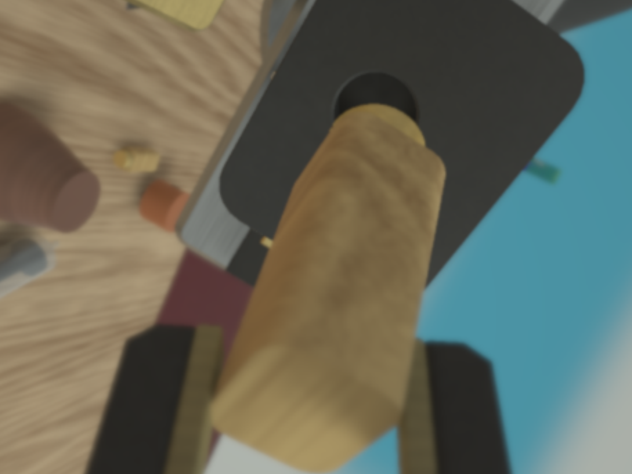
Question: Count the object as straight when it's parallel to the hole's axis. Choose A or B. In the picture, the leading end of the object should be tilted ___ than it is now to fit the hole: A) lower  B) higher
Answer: A

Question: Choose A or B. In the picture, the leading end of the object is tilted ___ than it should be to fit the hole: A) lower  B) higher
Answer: B

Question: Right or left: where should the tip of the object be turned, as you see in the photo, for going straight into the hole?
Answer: left

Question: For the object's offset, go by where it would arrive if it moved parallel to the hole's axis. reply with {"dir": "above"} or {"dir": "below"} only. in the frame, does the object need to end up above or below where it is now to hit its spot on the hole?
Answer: {"dir": "below"}

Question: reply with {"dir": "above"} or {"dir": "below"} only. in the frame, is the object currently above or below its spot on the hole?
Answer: {"dir": "above"}

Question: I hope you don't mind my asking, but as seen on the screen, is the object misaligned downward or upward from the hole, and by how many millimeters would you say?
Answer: Upward, 1 mm

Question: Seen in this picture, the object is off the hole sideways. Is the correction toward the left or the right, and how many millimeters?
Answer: Toward the left, 1 mm
